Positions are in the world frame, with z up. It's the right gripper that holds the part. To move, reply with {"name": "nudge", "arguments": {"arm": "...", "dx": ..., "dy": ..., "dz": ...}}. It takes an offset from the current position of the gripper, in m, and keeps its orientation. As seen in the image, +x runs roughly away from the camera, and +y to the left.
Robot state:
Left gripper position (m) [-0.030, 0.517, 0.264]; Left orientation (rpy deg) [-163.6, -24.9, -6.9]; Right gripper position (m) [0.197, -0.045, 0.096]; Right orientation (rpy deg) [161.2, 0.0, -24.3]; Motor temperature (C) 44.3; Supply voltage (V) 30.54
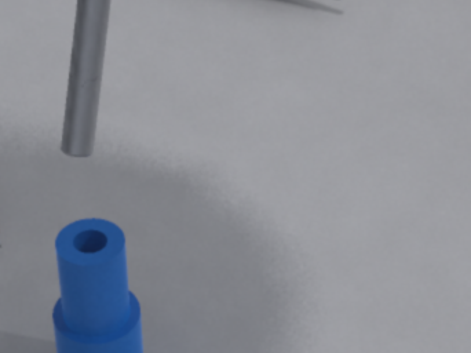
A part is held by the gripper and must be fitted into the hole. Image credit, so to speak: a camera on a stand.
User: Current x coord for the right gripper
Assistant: 0.197
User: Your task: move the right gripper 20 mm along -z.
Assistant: {"name": "nudge", "arguments": {"arm": "right", "dx": 0.000, "dy": 0.000, "dz": -0.020}}
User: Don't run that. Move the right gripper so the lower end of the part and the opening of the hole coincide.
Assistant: {"name": "nudge", "arguments": {"arm": "right", "dx": 0.010, "dy": 0.000, "dz": -0.029}}
